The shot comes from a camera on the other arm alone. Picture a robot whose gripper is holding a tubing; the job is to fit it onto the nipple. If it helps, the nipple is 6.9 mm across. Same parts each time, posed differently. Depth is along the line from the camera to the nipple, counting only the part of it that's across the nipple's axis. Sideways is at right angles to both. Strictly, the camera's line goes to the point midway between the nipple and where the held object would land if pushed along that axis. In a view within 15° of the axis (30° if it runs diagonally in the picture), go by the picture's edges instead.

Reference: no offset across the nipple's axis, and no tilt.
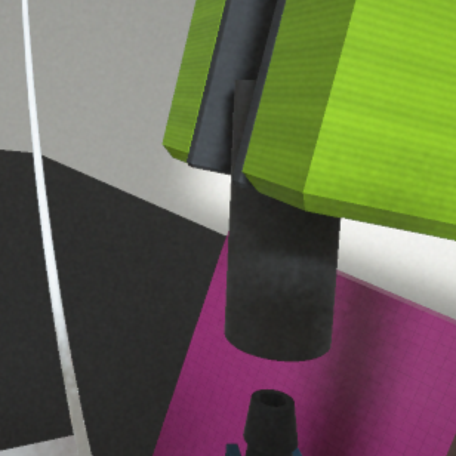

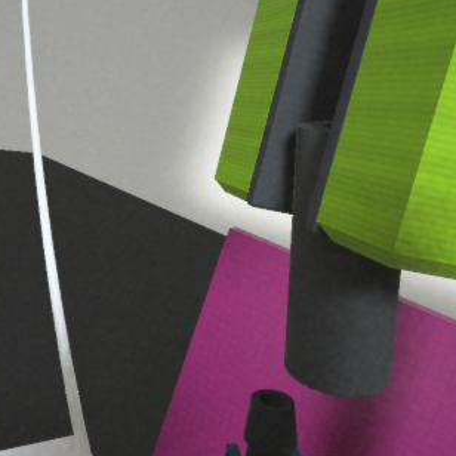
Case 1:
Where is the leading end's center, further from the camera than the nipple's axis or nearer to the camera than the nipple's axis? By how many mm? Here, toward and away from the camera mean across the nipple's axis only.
Further, 5 mm
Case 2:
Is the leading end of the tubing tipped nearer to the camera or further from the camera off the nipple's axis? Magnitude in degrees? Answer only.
Further, 3°
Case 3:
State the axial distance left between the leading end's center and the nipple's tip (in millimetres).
3 mm

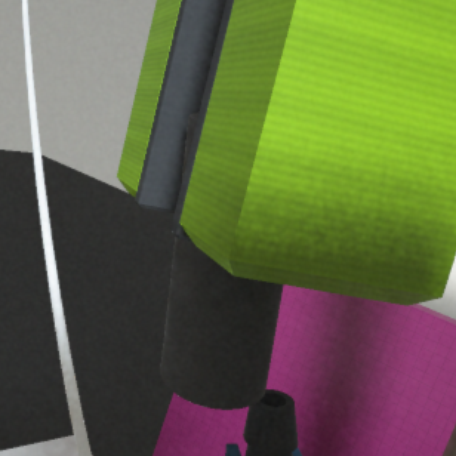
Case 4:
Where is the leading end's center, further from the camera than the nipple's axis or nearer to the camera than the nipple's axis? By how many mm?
Nearer, 4 mm
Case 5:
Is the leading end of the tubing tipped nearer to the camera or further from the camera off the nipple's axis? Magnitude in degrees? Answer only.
Further, 3°
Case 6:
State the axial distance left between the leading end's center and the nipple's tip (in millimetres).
4 mm

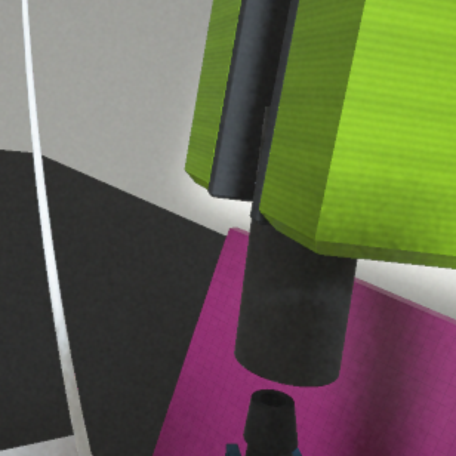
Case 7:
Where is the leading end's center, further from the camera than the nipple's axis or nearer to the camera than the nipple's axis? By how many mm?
Further, 1 mm
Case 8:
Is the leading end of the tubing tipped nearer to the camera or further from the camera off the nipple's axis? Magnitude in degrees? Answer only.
Nearer, 3°
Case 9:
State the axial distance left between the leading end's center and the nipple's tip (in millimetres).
5 mm

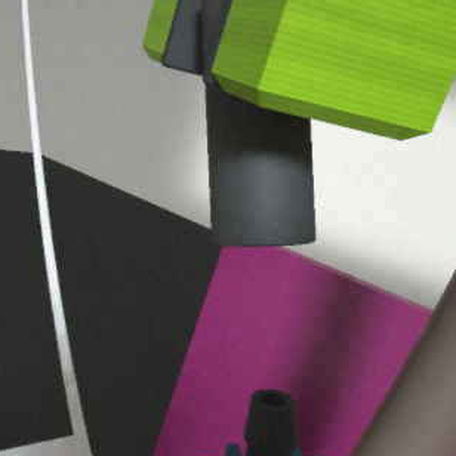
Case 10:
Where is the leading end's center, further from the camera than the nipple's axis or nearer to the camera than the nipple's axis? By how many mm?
Further, 3 mm
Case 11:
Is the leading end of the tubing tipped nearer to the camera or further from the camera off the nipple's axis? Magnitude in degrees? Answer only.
Nearer, 10°
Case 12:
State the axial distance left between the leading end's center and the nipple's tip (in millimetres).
20 mm

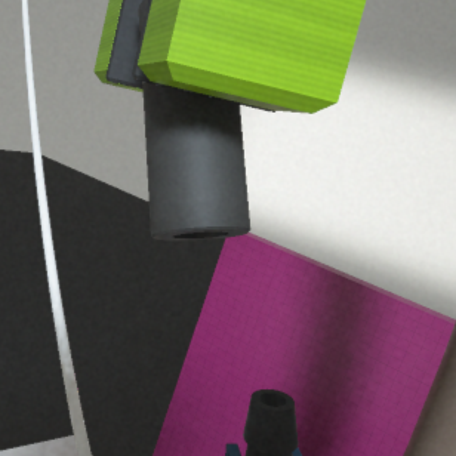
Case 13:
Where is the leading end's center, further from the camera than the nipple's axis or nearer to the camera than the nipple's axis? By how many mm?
Further, 3 mm
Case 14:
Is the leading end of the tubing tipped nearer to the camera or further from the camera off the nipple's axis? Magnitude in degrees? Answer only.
Nearer, 20°
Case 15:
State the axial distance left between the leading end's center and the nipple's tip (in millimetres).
21 mm
